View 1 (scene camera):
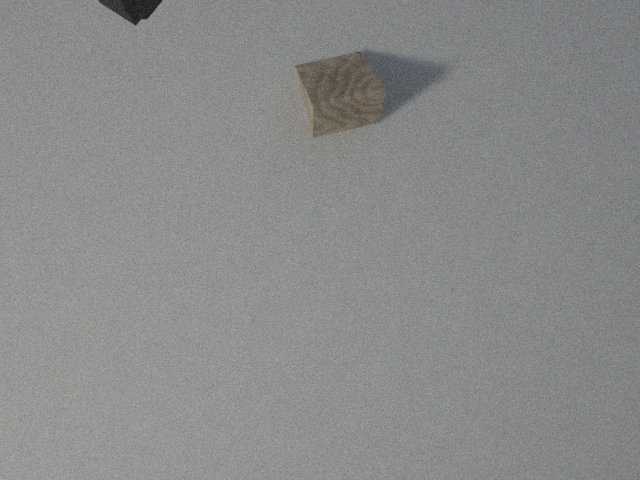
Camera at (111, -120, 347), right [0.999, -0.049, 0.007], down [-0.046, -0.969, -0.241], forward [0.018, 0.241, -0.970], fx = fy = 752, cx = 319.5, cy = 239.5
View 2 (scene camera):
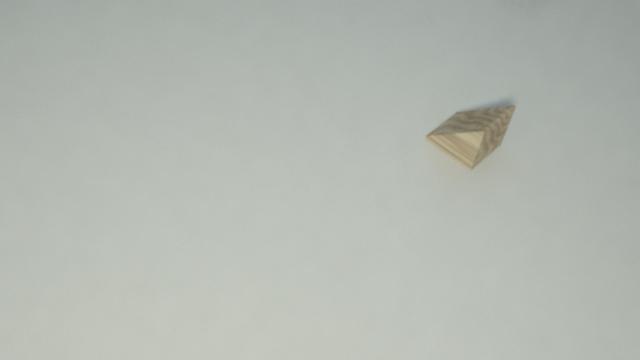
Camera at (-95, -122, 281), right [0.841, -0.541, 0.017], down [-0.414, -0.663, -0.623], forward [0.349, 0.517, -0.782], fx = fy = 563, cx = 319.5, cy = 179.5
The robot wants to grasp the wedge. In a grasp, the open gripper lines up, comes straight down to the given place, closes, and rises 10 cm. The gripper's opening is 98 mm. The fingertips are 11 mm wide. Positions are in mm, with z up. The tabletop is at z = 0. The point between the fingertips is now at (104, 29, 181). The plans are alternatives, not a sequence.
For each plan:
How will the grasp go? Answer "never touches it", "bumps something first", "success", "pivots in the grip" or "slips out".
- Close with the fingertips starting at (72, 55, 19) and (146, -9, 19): slips out
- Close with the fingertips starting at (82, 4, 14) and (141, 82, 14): slips out
